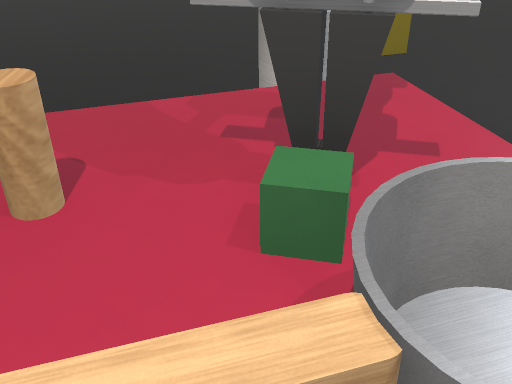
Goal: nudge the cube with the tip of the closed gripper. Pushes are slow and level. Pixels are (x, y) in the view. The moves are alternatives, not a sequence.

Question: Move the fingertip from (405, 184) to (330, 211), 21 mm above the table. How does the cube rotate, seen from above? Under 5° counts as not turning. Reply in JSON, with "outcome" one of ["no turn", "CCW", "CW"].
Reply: {"outcome": "CW"}

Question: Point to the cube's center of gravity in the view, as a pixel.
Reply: (307, 202)

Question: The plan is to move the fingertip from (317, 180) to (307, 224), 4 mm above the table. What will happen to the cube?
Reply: It slides along with almost no turn.

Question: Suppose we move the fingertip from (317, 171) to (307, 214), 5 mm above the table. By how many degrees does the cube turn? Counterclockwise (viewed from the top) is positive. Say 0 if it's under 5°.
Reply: 0

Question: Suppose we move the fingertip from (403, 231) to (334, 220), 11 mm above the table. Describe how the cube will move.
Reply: It slides along with almost no turn.

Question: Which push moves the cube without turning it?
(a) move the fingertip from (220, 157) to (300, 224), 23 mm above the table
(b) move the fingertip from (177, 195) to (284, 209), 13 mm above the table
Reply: (b)

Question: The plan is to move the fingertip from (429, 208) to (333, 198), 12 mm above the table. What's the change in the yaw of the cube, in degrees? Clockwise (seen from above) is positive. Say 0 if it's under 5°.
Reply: -30
